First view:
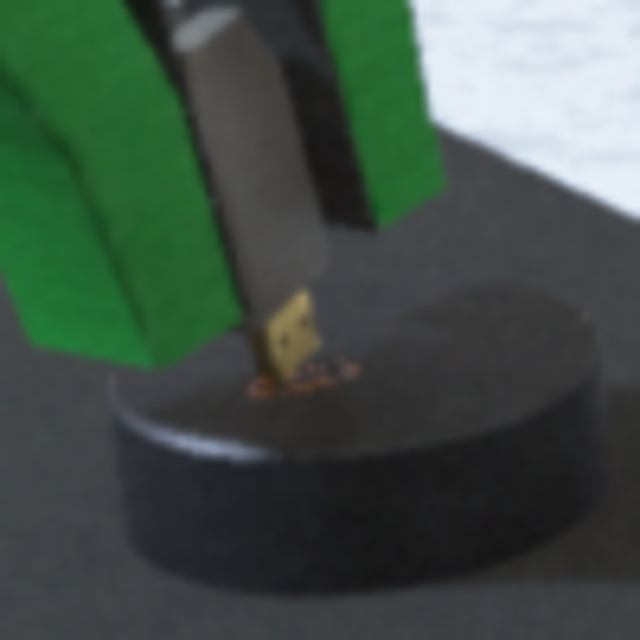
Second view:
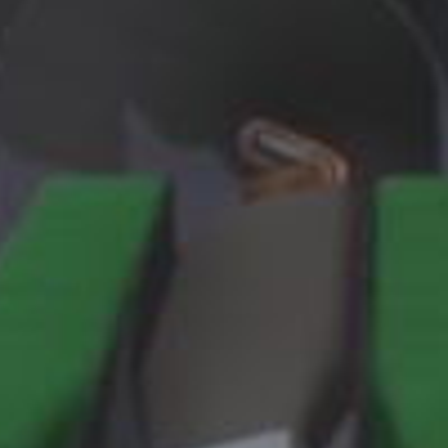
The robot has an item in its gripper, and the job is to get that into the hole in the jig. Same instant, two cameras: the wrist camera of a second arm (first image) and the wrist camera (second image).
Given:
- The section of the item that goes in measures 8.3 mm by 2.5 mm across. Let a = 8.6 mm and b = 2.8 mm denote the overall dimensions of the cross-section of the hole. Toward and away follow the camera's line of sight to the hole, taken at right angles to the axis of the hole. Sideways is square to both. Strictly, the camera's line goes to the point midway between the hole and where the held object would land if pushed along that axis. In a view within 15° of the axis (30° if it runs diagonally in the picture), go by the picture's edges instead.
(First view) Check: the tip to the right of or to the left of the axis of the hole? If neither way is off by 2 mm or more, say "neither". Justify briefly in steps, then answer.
Tip at (290, 365), hole at (303, 379)
Gap along the axis ≈ 0.8 mm
Pushed straight in, it lands at (291, 373)
Its miss has a component of 11.6 px to the left
Scale that way ≈ 11.78 px/mm
Offset = 11.6 / 11.78 = 1.0 mm
Final answer: neither
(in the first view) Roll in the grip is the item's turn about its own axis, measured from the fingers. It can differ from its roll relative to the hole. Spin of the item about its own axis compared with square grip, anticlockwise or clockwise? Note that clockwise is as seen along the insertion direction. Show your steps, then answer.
Across its tip, its midline runs from (277, 365) to (302, 365)
Square in the fingers, that would run from (280, 363) to (300, 367)
So it's rolled about 17° anticlockwise
Final answer: anticlockwise
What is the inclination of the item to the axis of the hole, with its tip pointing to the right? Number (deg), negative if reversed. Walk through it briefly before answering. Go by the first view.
Tip at (290, 365)
30 mm back along its center line: (203, 54)
If it were straight, that would be at (262, 37)
The difference has a component of 59.6 px to the left
At about 12.3 px/mm, that's 59.6 / 12.3 = 4.8 mm
Its tail end leans asin(4.8 / 30) = 9° that way, so its tip points to the right
Final answer: 9
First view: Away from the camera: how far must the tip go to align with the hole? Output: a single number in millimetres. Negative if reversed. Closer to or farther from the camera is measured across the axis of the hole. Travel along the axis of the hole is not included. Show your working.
The first view: tip at (290, 365), hole at (303, 379)
The second view: tip at (284, 181), hole at (292, 156)
Let g be the gap along the axis, d the offset away from the first view's camera, and s the offset to the right in the first view
s ≈ -1.0 mm
In the first view it looks 1.4 mm out along the axis: 0.93 g + 0.37 d = 1.4
In the second view it looks 2.1 mm out along the axis: 0.51 g + 0.83 d - 0.23 s = 2.1
Solving: g = 0.8 mm, d = 1.8 mm
Final answer: -1.8
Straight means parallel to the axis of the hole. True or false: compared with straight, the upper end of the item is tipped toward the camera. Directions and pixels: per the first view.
True
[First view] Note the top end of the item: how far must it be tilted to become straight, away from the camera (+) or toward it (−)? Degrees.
4°
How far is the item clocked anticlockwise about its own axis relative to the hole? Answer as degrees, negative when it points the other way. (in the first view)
38
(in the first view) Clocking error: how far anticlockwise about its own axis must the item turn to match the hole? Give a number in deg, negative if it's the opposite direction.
-38
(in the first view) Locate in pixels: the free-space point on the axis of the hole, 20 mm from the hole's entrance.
(284, 163)
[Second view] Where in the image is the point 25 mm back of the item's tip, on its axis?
(248, 387)
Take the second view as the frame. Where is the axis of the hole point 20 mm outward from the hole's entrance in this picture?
(218, 288)
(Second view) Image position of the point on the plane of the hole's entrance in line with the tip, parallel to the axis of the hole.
(287, 176)
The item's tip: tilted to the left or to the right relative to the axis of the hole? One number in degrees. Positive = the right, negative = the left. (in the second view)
-10
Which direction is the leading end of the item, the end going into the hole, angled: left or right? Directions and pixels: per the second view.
left
